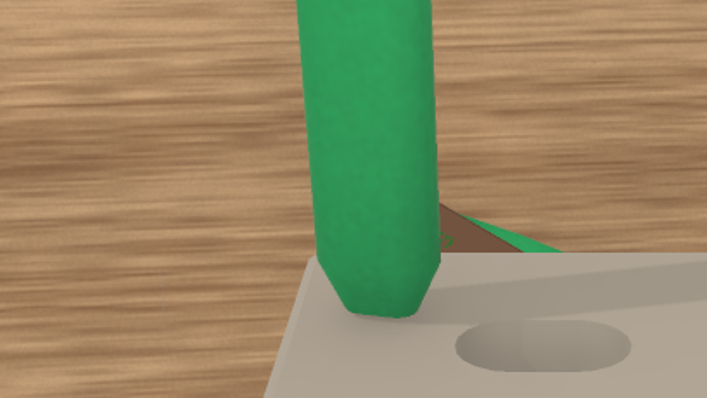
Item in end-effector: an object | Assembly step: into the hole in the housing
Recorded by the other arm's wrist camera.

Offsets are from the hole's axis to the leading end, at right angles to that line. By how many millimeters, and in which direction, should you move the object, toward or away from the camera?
6.0 mm toward the camera
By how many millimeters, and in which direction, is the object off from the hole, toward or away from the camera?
6.0 mm away from the camera
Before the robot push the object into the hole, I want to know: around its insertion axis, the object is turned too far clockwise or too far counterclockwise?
Too far clockwise
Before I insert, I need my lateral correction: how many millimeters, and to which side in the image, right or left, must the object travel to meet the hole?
11.9 mm, right
